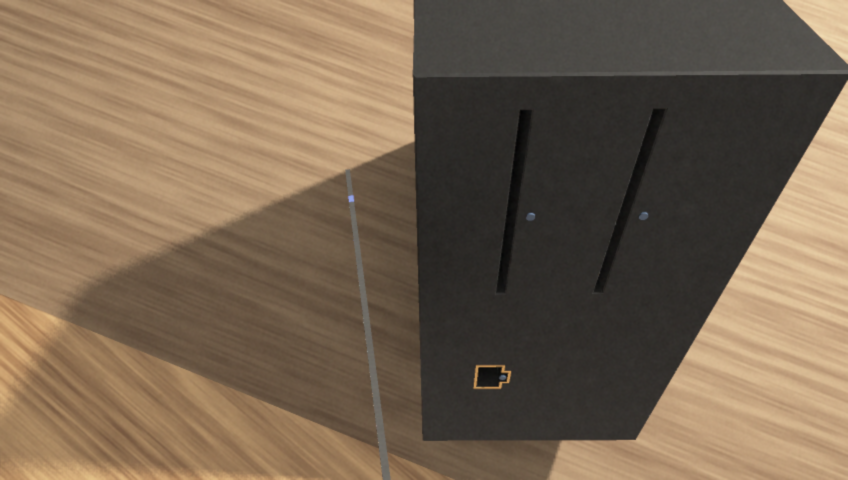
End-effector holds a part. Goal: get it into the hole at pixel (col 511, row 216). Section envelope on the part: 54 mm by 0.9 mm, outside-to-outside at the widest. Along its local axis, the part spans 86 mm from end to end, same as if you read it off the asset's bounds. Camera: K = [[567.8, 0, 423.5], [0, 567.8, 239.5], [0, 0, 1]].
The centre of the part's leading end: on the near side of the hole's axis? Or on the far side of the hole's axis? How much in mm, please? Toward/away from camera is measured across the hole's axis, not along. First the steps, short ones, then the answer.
Tip at [358, 265], hole at [511, 216]
Gap along the axis ≈ 6.5 mm
Pushed straight in, it lands at [360, 245]
Its miss has a component of 26.5 px to the far side
Scale that way ≈ 3.06 px/mm
Offset = 26.5 / 3.06 = 8.7 mm
So: Far side, 8.7 mm
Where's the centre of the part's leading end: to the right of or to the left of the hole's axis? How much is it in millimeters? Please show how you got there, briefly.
Tip at [358, 265], hole at [511, 216]
Gap along the axis ≈ 6.5 mm
Pushed straight in, it lands at [360, 245]
Its miss has a component of 150.8 px left
Scale that way ≈ 4.34 px/mm
Offset = 150.8 / 4.34 = 34.7 mm
So: Left, 34.7 mm
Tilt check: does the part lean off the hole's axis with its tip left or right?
Left
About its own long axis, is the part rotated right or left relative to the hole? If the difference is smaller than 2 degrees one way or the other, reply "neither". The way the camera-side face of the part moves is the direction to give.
neither
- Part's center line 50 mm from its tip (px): [385, 478]
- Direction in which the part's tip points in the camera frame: [-0.17, -0.66, 0.73]
